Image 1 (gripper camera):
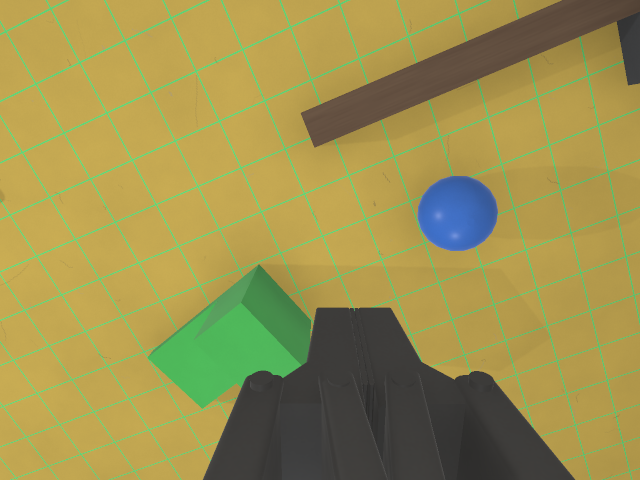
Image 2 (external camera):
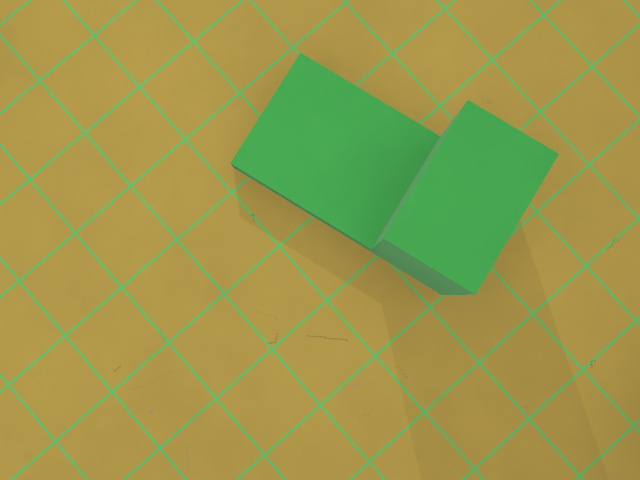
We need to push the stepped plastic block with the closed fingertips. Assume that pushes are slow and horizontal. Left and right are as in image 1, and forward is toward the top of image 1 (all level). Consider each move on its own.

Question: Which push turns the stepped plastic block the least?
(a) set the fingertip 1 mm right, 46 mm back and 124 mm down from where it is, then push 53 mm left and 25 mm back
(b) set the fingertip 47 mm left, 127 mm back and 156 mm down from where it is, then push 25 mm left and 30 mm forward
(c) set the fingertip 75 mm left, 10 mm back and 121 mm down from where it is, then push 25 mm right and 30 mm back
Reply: (a)

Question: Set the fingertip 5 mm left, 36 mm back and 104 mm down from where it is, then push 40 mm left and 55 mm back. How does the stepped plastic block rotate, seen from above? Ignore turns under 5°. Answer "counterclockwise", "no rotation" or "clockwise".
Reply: clockwise
